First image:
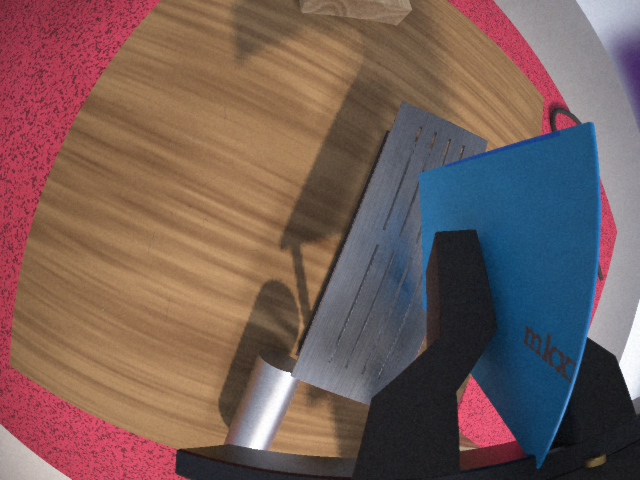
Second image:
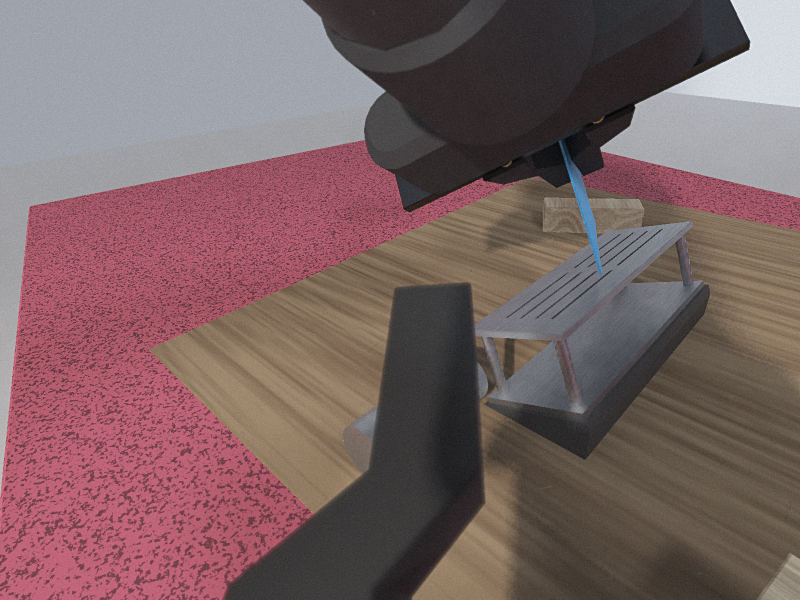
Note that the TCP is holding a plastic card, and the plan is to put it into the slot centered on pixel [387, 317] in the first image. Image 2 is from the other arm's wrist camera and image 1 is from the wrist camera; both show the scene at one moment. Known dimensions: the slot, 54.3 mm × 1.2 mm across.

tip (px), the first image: (422, 242)
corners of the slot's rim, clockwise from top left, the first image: (408, 259), (411, 260), (364, 372), (361, 371)
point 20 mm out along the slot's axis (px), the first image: (397, 325)
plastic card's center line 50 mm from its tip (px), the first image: (479, 273)
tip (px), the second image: (597, 246)
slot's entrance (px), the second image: (568, 293)
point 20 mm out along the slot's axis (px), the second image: (557, 251)
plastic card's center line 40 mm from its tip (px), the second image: (574, 171)
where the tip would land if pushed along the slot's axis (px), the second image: (602, 266)
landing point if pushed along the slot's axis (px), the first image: (415, 245)
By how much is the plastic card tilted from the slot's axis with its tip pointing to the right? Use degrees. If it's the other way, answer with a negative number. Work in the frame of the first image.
1
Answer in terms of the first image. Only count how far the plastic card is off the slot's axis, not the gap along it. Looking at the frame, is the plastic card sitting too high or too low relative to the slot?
Too high
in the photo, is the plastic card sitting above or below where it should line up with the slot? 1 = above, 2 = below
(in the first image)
1
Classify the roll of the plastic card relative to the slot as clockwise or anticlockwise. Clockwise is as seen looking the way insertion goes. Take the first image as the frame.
anticlockwise
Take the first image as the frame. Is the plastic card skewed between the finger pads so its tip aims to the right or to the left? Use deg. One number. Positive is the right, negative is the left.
-6
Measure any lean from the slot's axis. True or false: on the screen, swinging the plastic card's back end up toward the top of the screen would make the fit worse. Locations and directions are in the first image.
False
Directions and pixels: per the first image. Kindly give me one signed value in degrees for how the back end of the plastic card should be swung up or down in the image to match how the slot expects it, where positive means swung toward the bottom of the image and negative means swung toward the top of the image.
-14°
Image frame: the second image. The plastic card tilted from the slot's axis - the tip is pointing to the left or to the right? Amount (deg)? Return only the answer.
right, 4°
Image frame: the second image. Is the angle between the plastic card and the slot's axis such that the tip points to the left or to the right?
right
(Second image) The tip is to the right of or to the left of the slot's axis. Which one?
right
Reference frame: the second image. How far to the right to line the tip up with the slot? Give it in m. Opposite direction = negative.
-0.017
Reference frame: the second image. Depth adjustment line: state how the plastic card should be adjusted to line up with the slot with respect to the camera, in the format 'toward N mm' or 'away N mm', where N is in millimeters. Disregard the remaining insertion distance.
toward 28 mm
